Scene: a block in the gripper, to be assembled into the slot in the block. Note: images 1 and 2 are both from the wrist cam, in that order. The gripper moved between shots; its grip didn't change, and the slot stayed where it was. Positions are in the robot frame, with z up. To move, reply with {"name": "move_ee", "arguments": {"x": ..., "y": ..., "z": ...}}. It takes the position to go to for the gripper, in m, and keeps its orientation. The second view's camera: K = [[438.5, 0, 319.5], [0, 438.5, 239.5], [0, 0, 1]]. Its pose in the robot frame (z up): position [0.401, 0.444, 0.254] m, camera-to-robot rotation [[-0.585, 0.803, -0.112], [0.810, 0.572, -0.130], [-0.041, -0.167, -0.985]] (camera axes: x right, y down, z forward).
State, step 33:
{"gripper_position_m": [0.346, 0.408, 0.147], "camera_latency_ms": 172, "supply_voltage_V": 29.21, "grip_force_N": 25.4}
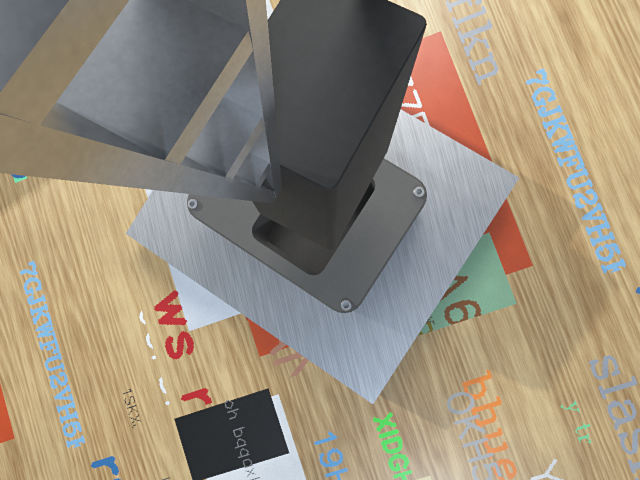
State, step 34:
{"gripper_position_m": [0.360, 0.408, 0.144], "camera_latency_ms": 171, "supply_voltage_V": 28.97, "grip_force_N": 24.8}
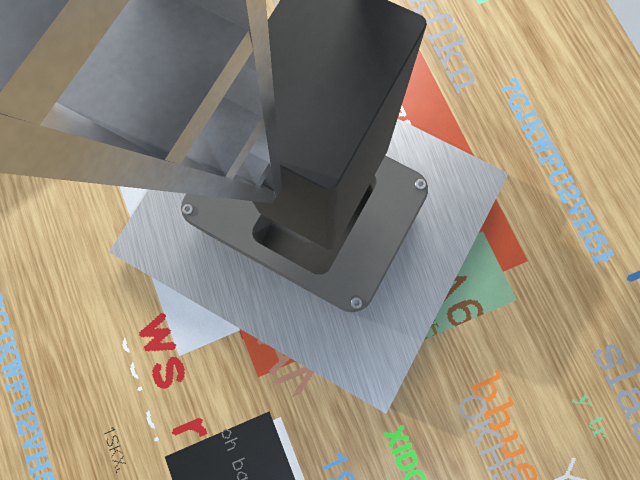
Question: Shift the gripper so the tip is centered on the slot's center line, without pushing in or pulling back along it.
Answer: {"name": "move_ee", "arguments": {"x": 0.366, "y": 0.405, "z": 0.144}}
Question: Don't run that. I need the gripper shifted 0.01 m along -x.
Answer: {"name": "move_ee", "arguments": {"x": 0.350, "y": 0.408, "z": 0.144}}
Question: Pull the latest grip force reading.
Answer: 24.8 N
